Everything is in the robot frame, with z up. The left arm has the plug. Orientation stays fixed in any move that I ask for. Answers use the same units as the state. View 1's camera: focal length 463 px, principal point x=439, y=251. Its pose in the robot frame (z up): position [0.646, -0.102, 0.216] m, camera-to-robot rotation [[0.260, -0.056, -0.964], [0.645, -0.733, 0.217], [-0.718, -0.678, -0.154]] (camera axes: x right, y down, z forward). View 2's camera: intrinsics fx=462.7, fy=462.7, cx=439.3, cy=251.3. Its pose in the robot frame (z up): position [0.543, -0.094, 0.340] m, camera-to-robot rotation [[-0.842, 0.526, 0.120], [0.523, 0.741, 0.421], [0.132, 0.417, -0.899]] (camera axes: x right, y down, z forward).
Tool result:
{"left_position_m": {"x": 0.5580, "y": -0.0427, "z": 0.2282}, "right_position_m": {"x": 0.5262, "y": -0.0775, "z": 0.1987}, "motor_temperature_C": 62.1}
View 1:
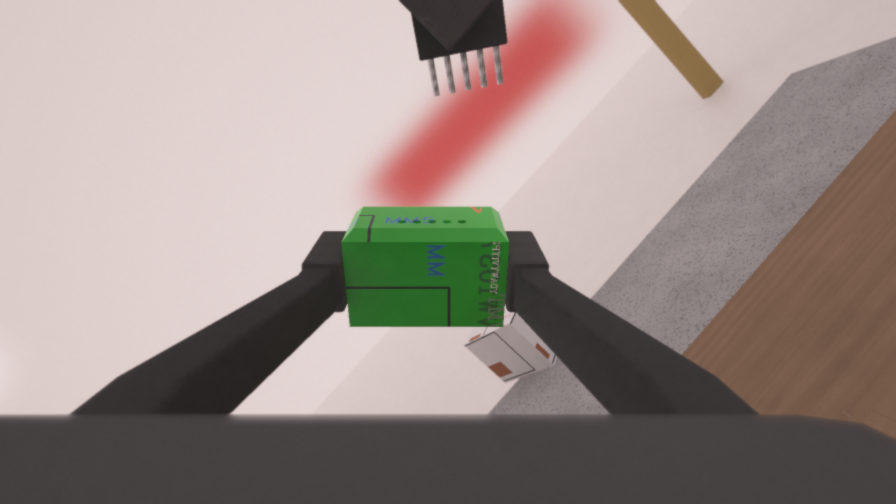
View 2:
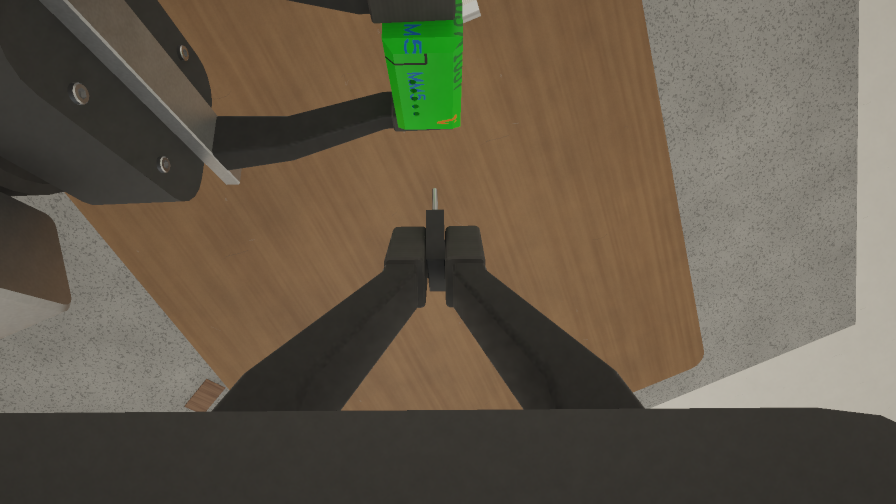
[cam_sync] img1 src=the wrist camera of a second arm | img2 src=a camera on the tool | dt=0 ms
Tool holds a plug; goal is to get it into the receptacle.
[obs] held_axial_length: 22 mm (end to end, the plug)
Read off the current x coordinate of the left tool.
0.5580

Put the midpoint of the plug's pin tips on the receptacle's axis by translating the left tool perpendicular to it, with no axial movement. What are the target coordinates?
{"x": 0.5606, "y": -0.0507, "z": 0.2332}
